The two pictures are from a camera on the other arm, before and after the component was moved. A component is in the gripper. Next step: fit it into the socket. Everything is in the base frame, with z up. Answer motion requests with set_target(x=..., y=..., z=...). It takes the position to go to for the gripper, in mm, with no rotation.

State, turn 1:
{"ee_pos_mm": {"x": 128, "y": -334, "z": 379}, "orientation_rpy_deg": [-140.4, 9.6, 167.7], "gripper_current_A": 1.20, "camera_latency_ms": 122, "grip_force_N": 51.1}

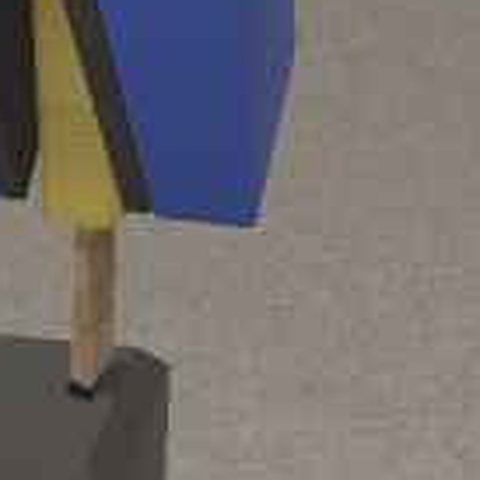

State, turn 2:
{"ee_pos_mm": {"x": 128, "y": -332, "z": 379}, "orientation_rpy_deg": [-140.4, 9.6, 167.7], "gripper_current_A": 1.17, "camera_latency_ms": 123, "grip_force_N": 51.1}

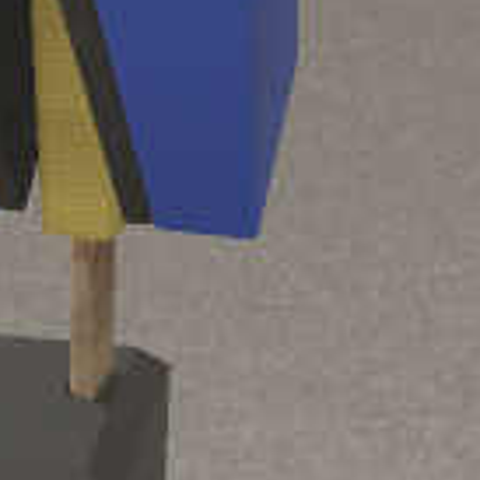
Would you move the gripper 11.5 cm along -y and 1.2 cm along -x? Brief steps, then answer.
Now at {"x": 128, "y": -332, "z": 379}
Move by {"x": -12, "y": -115, "z": 0}
x: 128 - 12 = 116
y: -332 - 115 = -447
z: 379 + 0 = 379
=> set_target(x=116, y=-447, z=379)
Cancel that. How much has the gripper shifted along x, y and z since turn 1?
{"x": 0, "y": 2, "z": 0}
